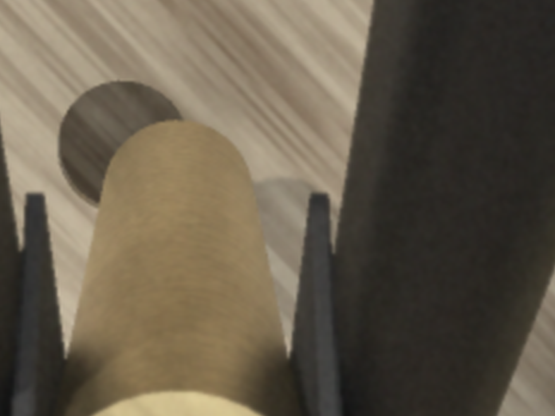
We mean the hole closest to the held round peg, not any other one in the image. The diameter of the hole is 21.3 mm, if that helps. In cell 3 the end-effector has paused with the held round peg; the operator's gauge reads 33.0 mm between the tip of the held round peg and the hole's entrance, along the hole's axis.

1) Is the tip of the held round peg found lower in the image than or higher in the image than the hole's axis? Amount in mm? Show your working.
Leading end at (178, 195), hole at (123, 148)
Gap along the axis ≈ 33.0 mm
Pushed straight in, it lands at (183, 158)
Its miss has a component of 9.8 px down in the image
Scale that way ≈ 6.28 px/mm
Offset = 9.8 / 6.28 = 1.6 mm
Answer: lower, 1.6 mm

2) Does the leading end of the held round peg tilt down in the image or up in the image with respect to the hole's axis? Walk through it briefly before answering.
Leading end at (178, 195)
50 mm back along its center line: (177, 296)
If it were straight, that would be at (165, 277)
The difference has a component of 18.7 px down in the image
At about 8.94 px/mm, that's 18.7 / 8.94 = 2.1 mm
Its rear end leans asin(2.1 / 50) = 2° that way, so its leading end points up in the image
Answer: up

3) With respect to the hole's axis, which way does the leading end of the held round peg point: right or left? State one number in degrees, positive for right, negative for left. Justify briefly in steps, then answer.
Leading end at (178, 195)
50 mm back along its center line: (177, 296)
If it were straight, that would be at (165, 277)
The difference has a component of 12.6 px right
At about 9.15 px/mm, that's 12.6 / 9.15 = 1.4 mm
Its rear end leans asin(1.4 / 50) = 2° that way, so its leading end points left
Answer: -2

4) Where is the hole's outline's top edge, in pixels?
(122, 80)

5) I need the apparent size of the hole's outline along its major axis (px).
135 px

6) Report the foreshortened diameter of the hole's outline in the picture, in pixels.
131 px

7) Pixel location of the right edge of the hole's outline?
(189, 148)

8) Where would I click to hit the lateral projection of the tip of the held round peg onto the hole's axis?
(108, 184)
